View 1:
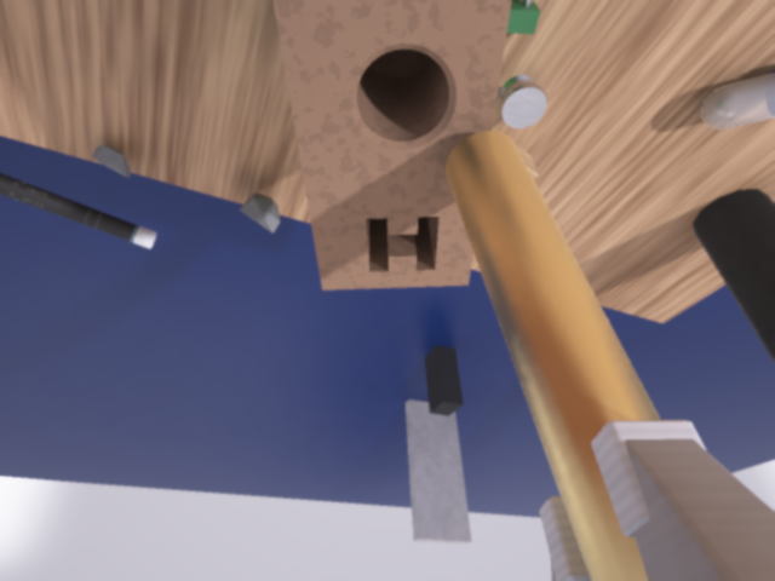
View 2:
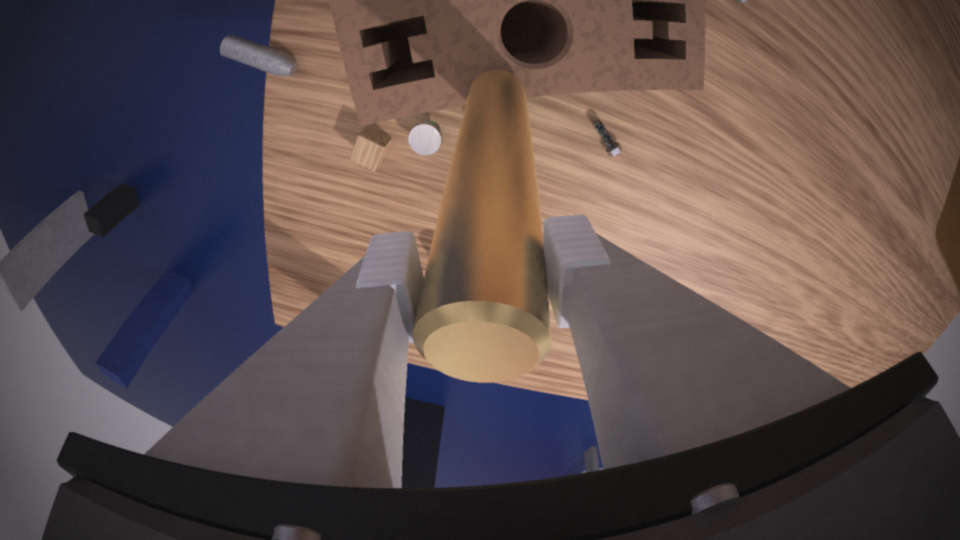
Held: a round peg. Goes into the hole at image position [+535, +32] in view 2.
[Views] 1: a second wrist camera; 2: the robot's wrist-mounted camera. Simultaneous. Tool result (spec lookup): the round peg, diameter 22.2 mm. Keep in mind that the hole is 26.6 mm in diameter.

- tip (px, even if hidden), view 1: [479, 158]
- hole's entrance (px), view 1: [403, 101]
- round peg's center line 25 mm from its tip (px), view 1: [503, 214]
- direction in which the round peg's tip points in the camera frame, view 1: [-0.15, -0.79, 0.60]
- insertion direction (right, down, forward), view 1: [-0.03, -0.72, 0.70]
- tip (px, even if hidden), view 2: [497, 94]
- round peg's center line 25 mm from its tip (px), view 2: [496, 118]
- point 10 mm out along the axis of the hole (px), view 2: [540, 33]
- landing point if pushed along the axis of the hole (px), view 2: [497, 93]
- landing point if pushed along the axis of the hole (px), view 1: [478, 155]

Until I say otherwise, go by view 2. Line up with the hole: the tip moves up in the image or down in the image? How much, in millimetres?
25.7 mm up

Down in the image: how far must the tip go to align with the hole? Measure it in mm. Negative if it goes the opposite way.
-25.7

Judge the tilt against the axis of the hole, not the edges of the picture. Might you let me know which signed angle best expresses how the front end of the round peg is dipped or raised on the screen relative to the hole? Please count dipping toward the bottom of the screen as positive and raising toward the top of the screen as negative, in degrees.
-8.0°

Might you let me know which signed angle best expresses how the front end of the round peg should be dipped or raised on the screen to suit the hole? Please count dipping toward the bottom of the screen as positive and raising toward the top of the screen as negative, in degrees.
+8.0°

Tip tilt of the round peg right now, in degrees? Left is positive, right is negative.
-6.2°

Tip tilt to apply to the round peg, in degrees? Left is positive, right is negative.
+6.2°

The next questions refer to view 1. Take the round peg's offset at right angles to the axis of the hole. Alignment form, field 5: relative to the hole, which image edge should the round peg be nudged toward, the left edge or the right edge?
Left edge

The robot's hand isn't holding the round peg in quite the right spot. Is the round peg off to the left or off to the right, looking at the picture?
It's off to the right.
